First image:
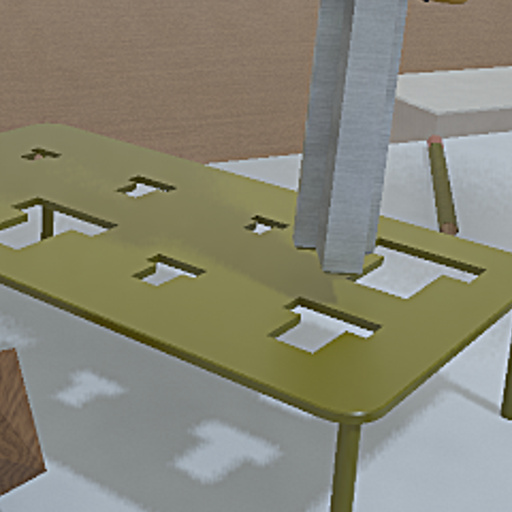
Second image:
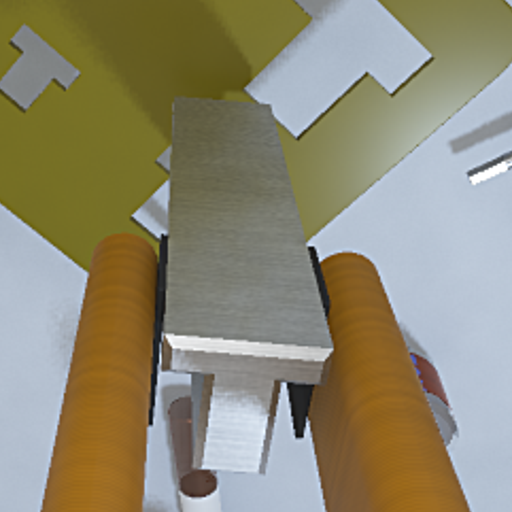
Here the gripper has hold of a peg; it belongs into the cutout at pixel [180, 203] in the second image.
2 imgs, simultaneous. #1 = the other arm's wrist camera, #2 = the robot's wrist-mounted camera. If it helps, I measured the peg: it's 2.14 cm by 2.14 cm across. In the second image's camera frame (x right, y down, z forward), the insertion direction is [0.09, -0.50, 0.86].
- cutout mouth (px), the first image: x=315, y=327
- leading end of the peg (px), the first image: x=336, y=260
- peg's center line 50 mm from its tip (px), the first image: x=359, y=74
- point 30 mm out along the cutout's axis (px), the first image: x=326, y=212
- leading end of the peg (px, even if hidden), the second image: x=216, y=143
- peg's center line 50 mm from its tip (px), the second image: x=224, y=241
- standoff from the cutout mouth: 9.4 mm
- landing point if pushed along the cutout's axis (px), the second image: x=216, y=129
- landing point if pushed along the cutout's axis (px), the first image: x=333, y=293
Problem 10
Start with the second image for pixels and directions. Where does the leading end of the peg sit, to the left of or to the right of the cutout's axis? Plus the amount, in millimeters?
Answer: right, 7.8 mm
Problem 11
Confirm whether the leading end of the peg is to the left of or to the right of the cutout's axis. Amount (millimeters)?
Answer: right, 7.8 mm
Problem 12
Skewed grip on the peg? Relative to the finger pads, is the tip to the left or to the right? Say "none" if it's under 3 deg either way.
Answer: none
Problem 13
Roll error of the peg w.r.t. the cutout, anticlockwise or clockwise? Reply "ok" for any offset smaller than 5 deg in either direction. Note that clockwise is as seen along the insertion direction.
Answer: anticlockwise
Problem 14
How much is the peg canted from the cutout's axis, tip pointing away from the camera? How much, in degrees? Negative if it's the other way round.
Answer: 1
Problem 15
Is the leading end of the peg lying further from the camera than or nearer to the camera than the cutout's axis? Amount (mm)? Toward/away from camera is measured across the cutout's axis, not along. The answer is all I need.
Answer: nearer, 19.8 mm
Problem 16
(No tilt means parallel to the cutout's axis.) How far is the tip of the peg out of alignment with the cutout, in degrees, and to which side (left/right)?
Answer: 2 degrees, left
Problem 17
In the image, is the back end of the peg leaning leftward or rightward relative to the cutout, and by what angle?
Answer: Rightward, 2°
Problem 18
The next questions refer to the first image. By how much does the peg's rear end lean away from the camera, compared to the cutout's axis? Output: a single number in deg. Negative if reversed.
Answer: 1
